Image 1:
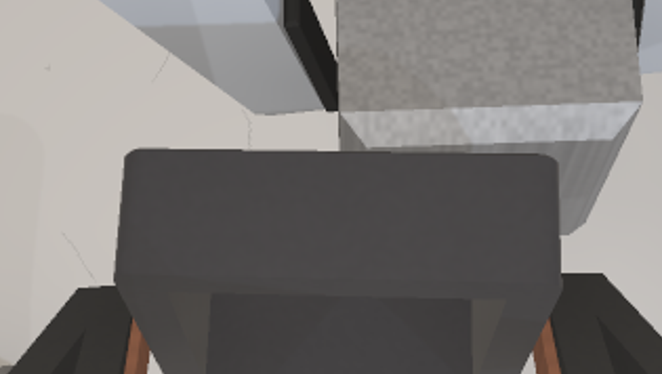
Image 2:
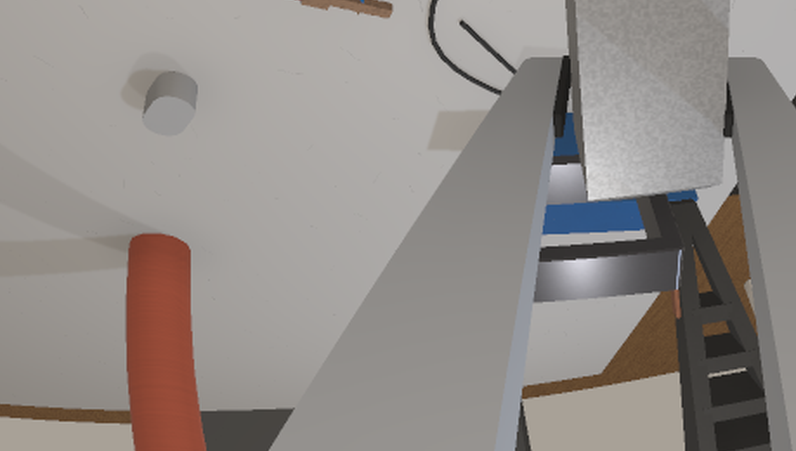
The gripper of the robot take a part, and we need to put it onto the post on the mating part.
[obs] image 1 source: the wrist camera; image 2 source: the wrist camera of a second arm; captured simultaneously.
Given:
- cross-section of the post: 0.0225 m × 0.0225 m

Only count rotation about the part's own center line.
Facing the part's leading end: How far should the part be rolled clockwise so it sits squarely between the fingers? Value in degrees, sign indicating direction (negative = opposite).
0
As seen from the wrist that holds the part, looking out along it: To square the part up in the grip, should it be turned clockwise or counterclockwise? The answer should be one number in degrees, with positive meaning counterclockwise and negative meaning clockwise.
0
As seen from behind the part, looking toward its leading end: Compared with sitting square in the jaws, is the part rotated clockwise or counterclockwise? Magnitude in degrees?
0 degrees
